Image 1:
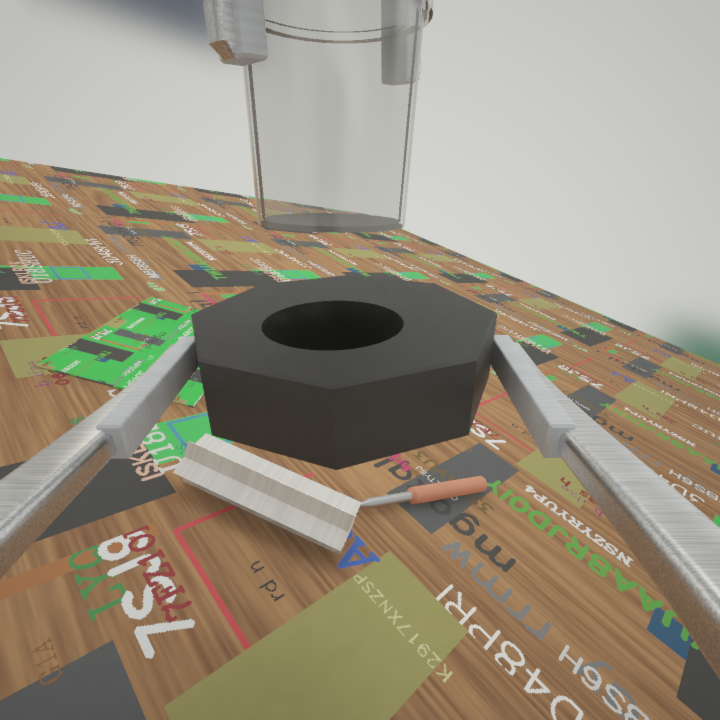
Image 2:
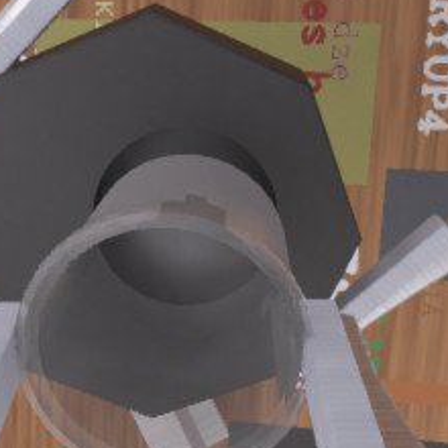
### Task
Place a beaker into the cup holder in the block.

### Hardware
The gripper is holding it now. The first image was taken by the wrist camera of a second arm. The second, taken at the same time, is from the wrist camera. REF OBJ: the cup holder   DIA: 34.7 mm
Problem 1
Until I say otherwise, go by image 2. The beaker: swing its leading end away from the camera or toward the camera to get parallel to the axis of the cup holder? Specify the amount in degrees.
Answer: 0°
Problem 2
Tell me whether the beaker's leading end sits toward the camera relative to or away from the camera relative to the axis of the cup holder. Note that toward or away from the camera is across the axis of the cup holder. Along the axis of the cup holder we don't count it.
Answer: Toward
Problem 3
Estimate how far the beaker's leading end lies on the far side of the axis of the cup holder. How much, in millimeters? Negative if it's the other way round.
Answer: -2.1
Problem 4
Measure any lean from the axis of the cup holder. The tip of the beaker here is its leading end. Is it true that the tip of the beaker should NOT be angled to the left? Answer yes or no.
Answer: no
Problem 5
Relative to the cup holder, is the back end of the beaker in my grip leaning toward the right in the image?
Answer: No
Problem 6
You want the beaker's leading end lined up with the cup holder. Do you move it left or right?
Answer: Left
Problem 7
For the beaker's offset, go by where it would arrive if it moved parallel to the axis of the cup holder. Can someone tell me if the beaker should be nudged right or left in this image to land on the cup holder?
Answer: It should be nudged left.
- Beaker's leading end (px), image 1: (332, 223)
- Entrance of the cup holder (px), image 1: (333, 321)
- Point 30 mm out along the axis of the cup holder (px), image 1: (328, 191)
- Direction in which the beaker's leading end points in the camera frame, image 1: [-0.02, 0.92, 0.39]
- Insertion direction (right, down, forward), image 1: [0.01, 0.90, 0.43]
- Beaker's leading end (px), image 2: (187, 251)
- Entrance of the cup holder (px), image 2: (185, 220)
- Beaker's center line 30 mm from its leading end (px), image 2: (170, 328)
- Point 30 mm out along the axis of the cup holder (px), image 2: (179, 277)
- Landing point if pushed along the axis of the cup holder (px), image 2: (190, 209)
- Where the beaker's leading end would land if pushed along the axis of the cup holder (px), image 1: (335, 325)
